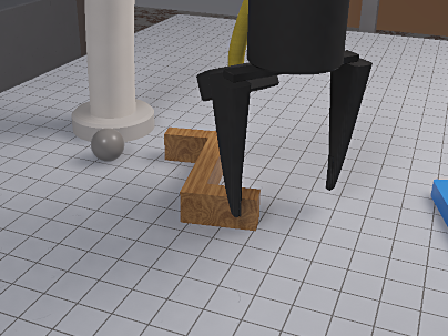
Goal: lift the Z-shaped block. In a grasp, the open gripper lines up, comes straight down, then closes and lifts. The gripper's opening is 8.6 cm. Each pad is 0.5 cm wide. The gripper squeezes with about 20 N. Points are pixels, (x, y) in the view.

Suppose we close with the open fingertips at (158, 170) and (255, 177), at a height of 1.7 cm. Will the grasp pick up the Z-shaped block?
Yes.
